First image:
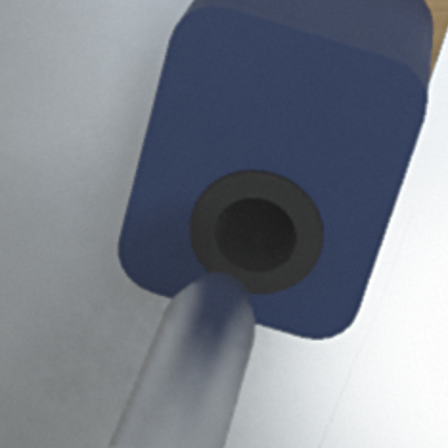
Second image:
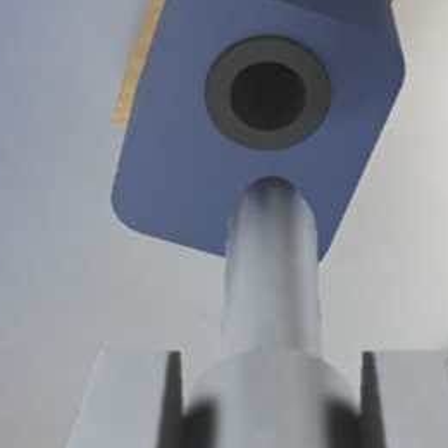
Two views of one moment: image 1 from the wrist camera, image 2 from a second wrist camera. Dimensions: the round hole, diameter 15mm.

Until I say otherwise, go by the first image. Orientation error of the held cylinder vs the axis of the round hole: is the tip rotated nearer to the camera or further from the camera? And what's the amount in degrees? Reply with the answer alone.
0 degrees
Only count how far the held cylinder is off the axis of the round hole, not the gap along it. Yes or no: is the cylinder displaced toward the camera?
Yes
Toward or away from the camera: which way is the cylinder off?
Toward the camera
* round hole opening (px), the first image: (255, 235)
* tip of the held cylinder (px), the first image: (219, 299)
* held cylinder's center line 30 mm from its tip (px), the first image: (179, 410)
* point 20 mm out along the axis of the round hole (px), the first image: (237, 289)
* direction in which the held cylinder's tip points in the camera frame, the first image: [0.08, -0.36, 0.93]
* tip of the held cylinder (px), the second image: (271, 199)
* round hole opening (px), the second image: (267, 96)
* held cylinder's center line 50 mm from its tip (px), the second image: (271, 400)
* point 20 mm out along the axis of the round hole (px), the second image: (267, 147)
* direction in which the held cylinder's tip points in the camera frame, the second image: [0.00, -0.46, 0.89]
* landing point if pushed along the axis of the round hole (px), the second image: (271, 116)
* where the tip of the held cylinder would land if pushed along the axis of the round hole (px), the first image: (249, 214)
